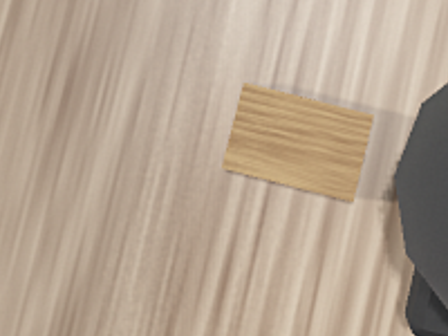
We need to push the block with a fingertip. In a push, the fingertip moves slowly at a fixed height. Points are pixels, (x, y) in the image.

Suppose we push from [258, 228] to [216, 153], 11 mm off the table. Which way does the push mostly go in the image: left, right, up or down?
up

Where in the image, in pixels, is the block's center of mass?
[298, 140]

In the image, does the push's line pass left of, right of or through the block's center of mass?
Left of it

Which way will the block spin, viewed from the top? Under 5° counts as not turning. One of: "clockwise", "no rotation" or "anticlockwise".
clockwise
